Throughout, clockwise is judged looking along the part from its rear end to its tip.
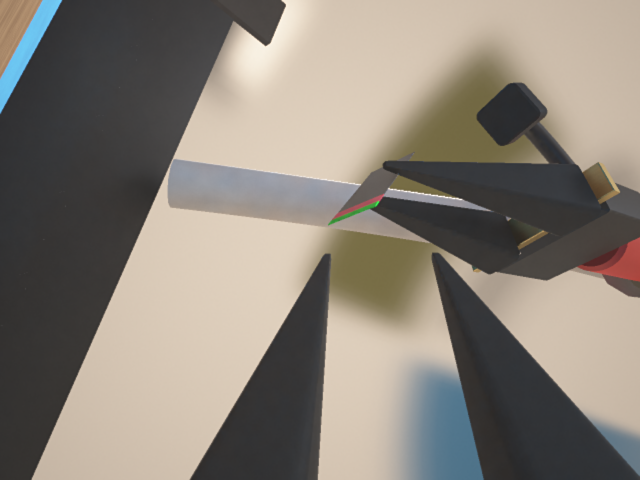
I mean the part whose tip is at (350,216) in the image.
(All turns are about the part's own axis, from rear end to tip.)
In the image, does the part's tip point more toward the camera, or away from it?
Toward

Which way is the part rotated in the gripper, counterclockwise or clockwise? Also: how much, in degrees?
18 degrees counterclockwise
